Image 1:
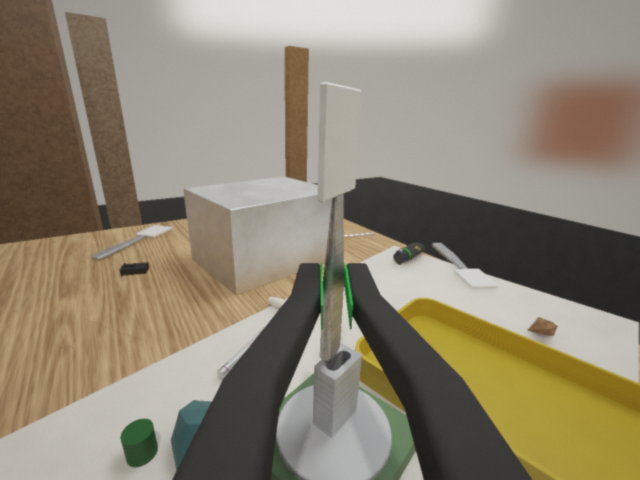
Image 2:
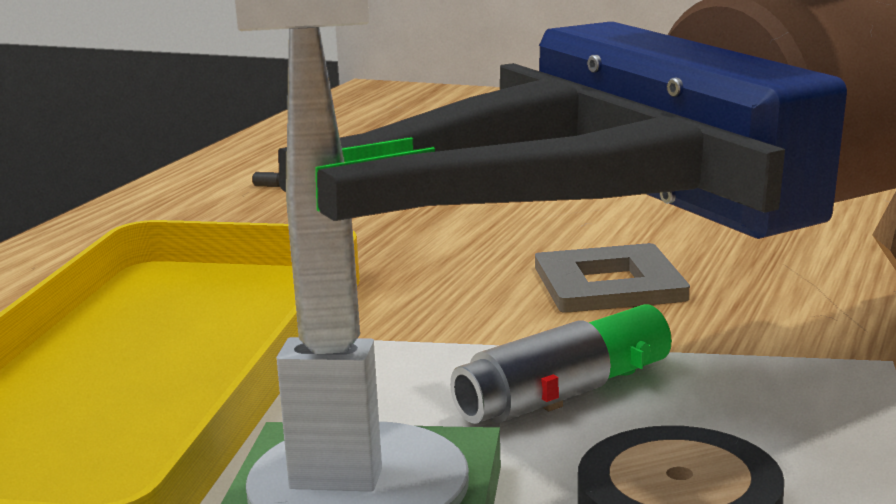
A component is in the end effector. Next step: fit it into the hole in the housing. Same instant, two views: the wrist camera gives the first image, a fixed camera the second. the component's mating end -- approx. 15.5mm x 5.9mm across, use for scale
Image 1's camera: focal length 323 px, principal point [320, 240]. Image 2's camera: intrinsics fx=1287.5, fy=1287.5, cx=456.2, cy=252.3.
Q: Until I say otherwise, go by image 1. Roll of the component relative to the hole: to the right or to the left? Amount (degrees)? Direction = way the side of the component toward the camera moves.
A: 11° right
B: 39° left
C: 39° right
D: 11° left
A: A

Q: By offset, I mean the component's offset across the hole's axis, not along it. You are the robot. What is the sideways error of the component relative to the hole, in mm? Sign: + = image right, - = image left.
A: -4.4 mm

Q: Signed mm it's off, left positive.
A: 4.4 mm

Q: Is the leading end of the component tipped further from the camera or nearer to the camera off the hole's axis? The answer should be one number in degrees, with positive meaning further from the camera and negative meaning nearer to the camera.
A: 0

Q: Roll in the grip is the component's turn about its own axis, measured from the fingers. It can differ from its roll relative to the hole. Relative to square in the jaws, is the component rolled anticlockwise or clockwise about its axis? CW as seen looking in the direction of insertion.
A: clockwise
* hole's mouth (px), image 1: [338, 360]
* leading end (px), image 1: [329, 357]
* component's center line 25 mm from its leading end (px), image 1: [332, 313]
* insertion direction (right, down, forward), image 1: [-0.03, 0.93, 0.36]
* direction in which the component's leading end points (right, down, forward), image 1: [-0.03, 0.93, 0.35]
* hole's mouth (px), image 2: [325, 348]
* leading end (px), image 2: [330, 350]
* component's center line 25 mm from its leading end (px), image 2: [323, 257]
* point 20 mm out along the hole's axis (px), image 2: [319, 275]
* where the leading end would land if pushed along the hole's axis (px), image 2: [331, 355]
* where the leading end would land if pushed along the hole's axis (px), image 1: [329, 359]
